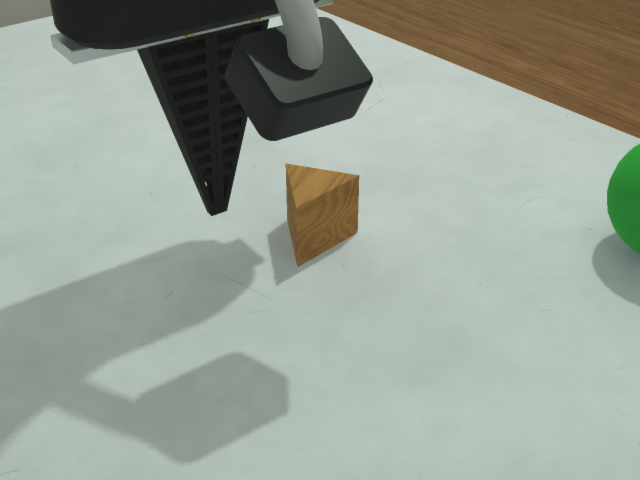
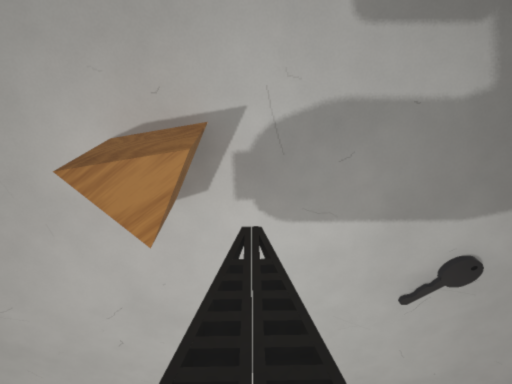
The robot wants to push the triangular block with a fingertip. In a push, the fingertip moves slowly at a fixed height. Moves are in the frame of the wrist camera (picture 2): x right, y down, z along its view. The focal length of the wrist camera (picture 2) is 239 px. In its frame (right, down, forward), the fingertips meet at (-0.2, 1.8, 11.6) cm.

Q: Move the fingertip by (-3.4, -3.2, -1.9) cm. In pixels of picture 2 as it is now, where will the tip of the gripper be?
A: (165, 158)

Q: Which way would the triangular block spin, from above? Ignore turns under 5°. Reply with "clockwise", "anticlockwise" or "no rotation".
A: anticlockwise
